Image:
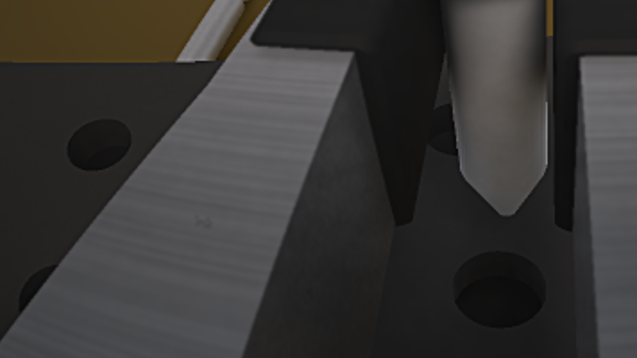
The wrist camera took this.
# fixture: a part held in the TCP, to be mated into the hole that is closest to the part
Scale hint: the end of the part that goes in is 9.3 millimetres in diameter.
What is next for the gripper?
Swing the part's rear end 4 degrees to the right, pivoting on its leading end. Shift the part 5.5 mm toward the viewer. Then push it straight in.

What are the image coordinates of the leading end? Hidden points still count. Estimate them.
(506, 208)

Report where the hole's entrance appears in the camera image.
(499, 288)

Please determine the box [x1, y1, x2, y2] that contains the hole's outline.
[451, 251, 546, 328]

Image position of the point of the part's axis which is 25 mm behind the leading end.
(496, 40)

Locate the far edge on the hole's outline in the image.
(500, 251)

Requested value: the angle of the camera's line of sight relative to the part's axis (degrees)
37 degrees

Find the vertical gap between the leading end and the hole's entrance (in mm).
9.5 mm

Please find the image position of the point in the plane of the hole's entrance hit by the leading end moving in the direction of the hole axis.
(504, 252)

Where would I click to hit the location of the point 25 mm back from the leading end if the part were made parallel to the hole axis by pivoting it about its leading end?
(514, 40)

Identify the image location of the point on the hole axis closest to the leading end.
(500, 246)
